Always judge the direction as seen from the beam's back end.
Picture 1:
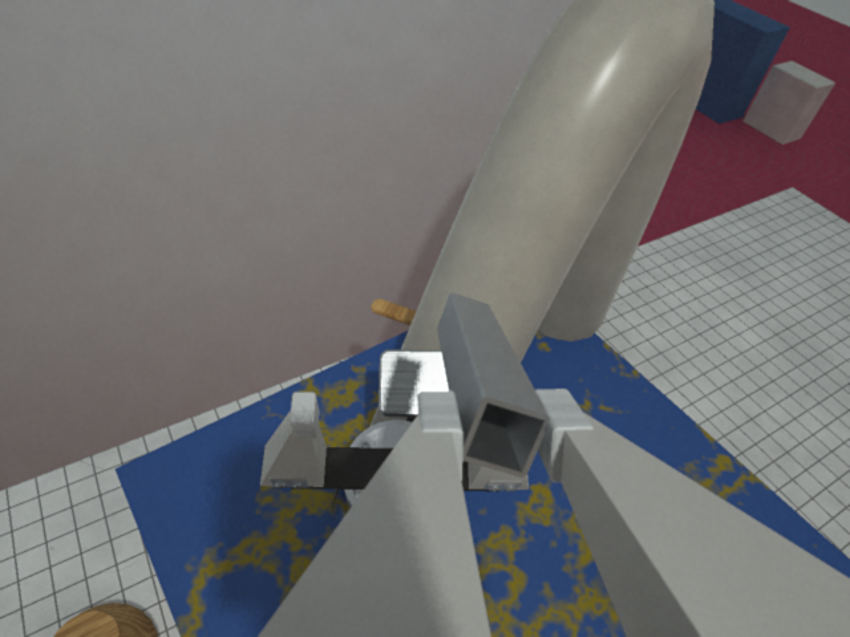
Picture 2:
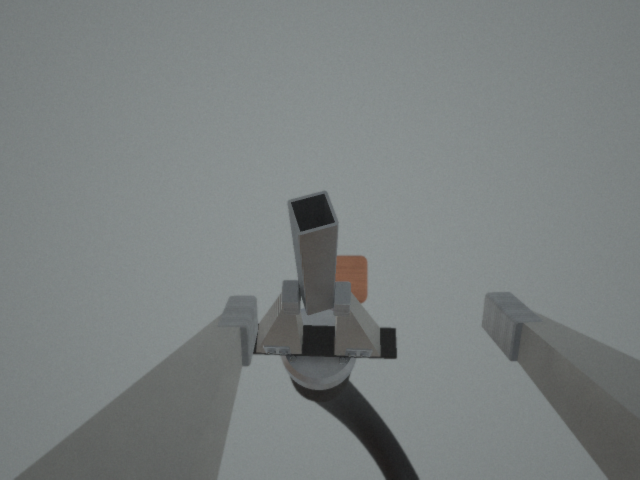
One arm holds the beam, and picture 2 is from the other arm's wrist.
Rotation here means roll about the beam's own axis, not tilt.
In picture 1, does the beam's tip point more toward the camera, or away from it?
away
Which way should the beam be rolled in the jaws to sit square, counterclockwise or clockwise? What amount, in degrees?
counterclockwise, 19°
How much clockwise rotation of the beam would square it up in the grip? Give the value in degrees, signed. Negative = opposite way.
-19
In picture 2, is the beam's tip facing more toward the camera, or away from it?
toward
